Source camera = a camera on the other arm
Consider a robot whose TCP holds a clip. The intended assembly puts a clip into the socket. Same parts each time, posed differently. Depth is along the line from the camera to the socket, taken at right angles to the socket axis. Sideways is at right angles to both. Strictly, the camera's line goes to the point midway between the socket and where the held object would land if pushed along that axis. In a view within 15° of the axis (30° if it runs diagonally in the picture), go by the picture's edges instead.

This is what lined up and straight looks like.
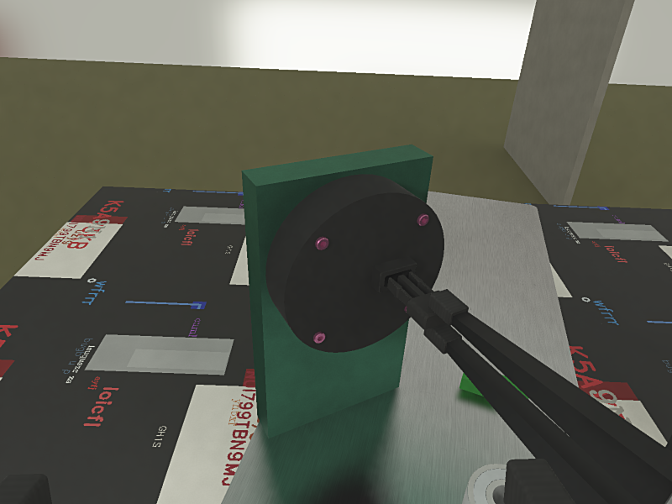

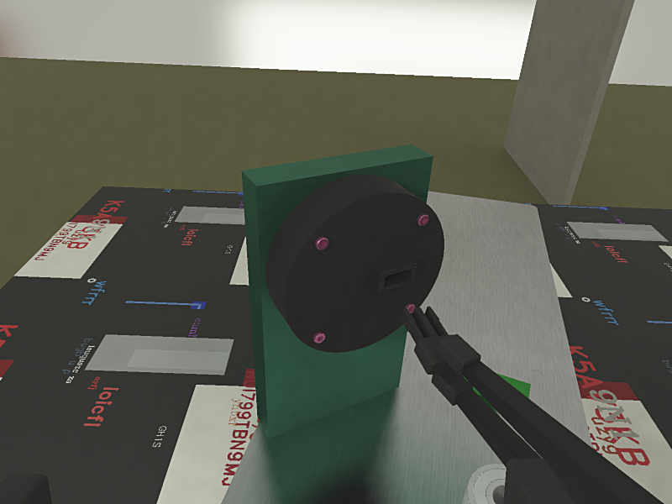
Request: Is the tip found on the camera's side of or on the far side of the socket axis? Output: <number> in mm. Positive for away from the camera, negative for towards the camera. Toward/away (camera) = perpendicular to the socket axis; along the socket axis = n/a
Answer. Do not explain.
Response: 0
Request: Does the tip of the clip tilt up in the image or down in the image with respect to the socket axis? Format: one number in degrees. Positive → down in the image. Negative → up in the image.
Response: -12
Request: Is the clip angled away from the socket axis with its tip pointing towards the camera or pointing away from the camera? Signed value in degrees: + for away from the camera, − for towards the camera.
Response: +2
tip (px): (415, 311)
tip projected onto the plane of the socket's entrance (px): (389, 286)
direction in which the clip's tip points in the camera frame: [-0.30, -0.60, 0.74]

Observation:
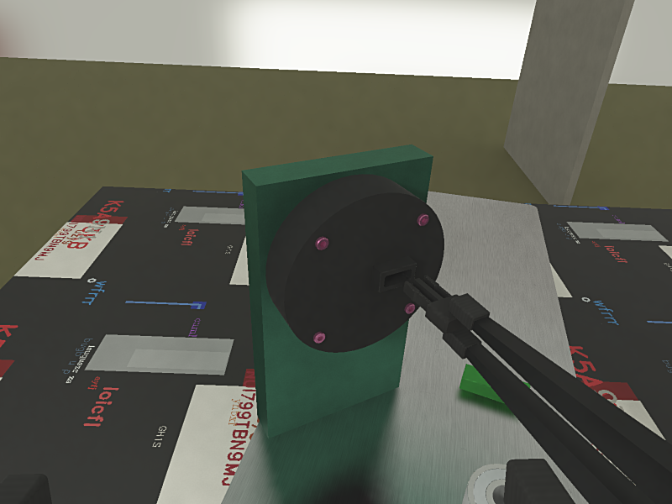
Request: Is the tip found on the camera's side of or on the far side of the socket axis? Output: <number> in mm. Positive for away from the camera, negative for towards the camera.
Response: +4
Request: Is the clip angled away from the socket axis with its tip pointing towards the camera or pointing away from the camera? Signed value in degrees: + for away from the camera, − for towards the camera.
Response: -3
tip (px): (415, 283)
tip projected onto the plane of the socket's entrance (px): (406, 275)
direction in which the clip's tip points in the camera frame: [-0.51, -0.49, 0.71]

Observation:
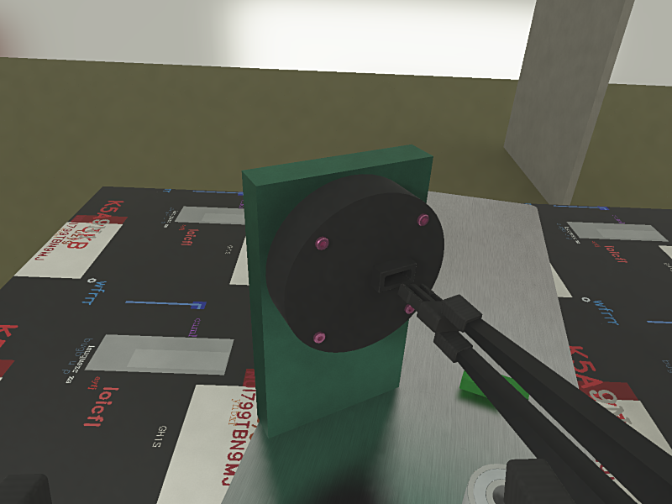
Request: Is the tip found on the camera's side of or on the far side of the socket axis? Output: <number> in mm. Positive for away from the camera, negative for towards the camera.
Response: +5
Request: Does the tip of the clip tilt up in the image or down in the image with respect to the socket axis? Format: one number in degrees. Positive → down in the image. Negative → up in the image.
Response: +2
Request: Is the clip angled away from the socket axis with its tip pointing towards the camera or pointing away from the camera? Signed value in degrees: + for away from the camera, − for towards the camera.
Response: +5
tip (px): (410, 288)
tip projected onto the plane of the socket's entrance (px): (402, 281)
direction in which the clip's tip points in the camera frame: [-0.44, -0.42, 0.80]

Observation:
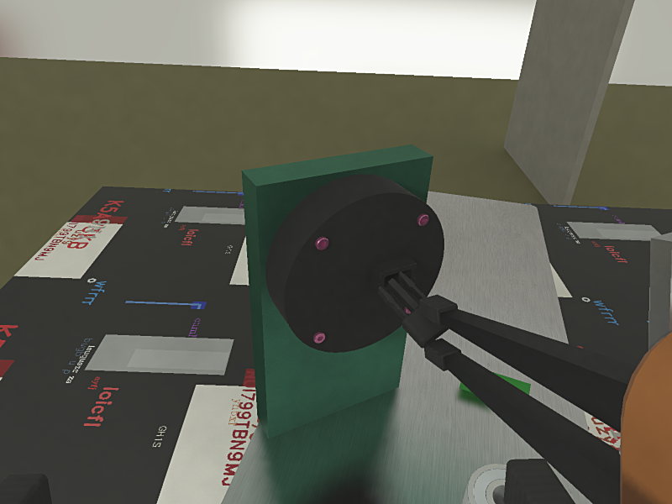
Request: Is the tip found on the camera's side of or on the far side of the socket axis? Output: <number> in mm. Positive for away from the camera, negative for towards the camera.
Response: -14
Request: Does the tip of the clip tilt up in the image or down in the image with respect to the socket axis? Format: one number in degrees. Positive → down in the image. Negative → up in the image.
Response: -3
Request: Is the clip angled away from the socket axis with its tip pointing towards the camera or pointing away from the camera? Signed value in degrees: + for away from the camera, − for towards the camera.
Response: -19
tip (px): (389, 282)
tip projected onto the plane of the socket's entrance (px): (379, 272)
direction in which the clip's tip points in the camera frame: [-0.59, -0.65, 0.48]

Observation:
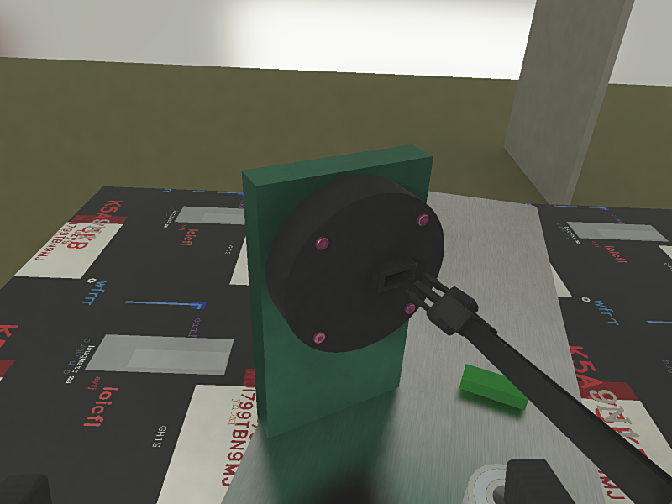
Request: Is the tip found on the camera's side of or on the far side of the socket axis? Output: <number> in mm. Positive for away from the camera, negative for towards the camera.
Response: +4
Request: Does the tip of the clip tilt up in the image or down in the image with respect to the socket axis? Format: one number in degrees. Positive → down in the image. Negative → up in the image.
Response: +4
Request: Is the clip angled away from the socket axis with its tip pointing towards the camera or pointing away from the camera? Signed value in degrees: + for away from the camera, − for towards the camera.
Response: +4
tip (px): (417, 285)
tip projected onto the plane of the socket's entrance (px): (407, 275)
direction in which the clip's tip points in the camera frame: [-0.47, -0.39, 0.79]
